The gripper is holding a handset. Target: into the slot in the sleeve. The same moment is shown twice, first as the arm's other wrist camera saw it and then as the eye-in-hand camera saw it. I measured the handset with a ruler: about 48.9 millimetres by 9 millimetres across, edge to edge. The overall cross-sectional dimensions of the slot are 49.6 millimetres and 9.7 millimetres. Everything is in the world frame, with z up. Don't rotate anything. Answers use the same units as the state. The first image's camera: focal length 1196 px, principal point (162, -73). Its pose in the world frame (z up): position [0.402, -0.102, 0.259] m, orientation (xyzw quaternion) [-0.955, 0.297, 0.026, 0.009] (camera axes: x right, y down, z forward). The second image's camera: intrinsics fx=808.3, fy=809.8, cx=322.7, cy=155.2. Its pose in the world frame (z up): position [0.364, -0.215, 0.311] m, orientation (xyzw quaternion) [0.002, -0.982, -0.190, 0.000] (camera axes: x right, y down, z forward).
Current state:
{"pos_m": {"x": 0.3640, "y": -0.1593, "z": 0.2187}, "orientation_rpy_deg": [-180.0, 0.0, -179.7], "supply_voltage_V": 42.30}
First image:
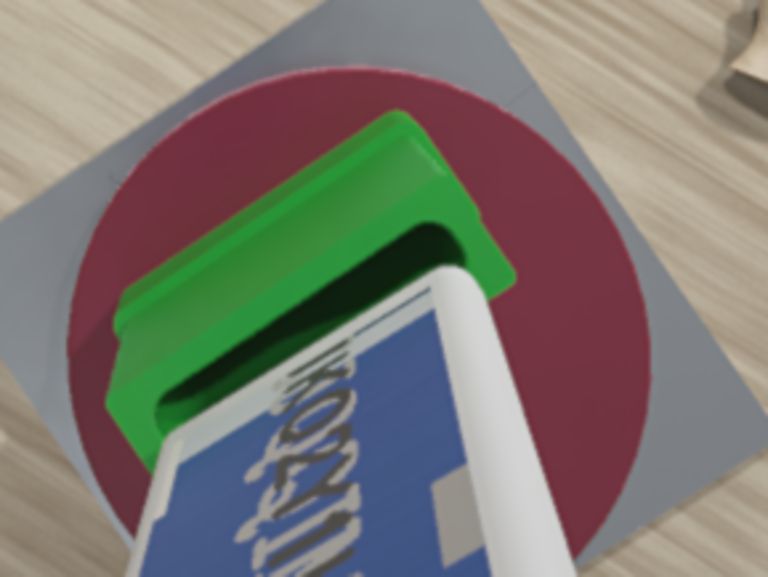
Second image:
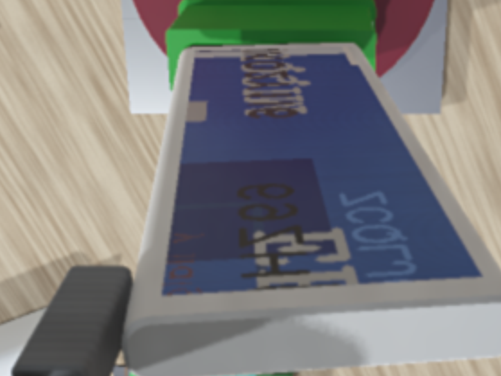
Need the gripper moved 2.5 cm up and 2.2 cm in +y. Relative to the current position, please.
{"x": 0.0000, "y": 0.0220, "z": 0.0250}
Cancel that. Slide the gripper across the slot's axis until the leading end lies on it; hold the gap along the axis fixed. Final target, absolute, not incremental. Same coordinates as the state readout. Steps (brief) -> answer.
Now at {"x": 0.3640, "y": -0.1593, "z": 0.2187}
Move by {"x": 0.0005, "y": 0.0024, "z": 0.0000}
x: 0.3640 + 0.0005 = 0.3645
y: -0.1593 + 0.0024 = -0.1569
z: 0.2187 + 0.0000 = 0.2187
Answer: {"x": 0.3645, "y": -0.1569, "z": 0.2187}
